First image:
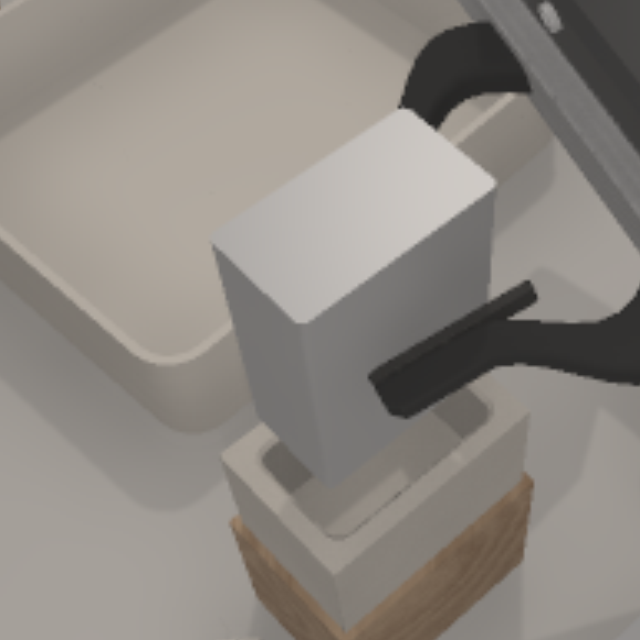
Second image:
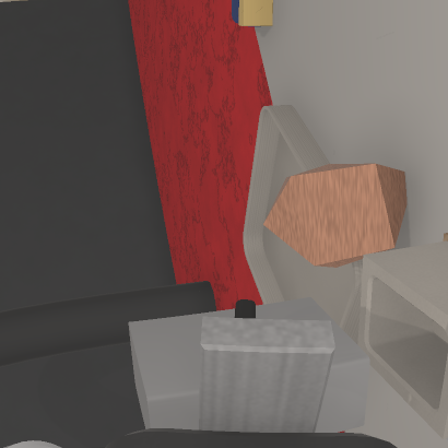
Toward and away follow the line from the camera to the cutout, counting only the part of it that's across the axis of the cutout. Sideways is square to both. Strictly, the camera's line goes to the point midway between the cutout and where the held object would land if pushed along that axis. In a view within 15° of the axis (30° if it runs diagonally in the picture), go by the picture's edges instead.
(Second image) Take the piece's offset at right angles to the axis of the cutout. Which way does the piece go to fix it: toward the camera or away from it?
Toward the camera, 1.4 mm.
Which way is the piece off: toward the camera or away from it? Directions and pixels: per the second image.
Away from the camera, 1.4 mm.
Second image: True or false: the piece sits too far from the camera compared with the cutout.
True
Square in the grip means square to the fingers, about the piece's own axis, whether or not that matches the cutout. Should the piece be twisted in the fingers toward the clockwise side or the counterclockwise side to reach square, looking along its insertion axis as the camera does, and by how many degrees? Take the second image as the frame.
the clockwise side, 16 degrees
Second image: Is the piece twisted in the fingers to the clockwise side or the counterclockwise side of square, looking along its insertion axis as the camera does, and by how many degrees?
the counterclockwise side, 16 degrees
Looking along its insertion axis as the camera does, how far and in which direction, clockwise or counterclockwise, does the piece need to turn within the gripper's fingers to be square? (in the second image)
It needs to turn 16° clockwise in the fingers.
